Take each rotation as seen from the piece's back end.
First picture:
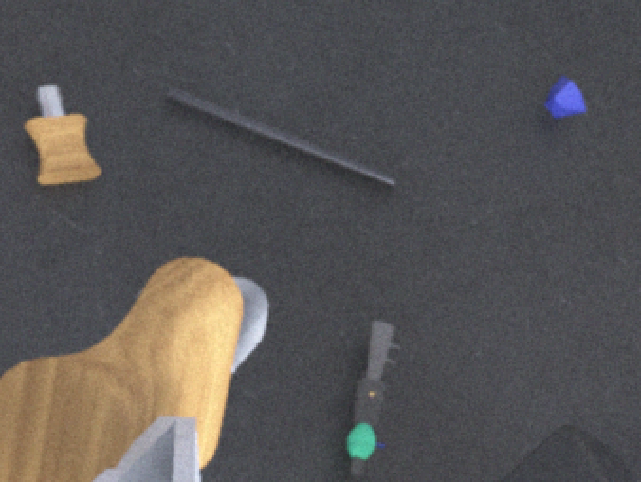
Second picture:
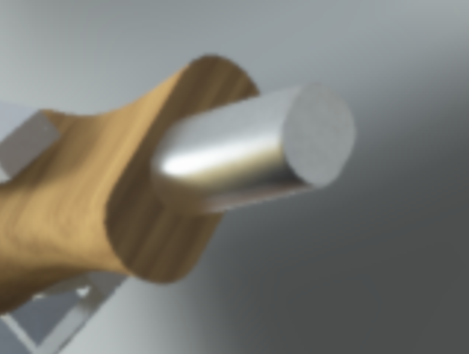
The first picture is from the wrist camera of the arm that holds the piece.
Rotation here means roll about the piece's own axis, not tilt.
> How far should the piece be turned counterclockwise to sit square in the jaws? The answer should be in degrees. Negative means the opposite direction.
14
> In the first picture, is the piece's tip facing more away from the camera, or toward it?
Away
